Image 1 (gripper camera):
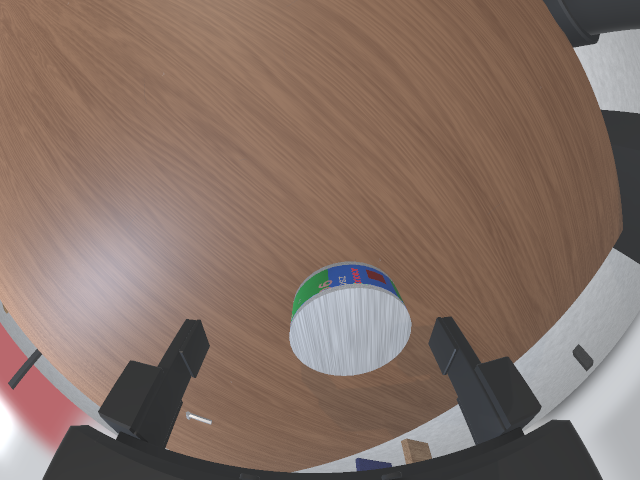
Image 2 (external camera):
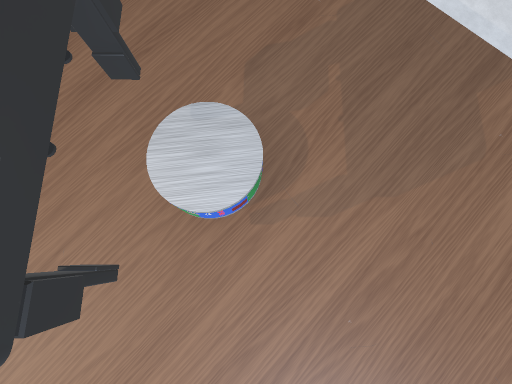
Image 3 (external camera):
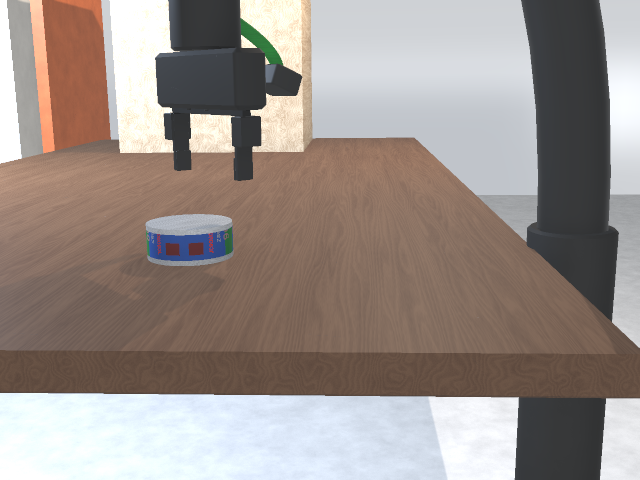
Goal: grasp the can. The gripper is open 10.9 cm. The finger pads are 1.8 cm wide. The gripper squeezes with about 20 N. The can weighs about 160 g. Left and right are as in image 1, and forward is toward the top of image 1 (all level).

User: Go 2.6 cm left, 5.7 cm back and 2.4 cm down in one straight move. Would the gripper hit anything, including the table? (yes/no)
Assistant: no
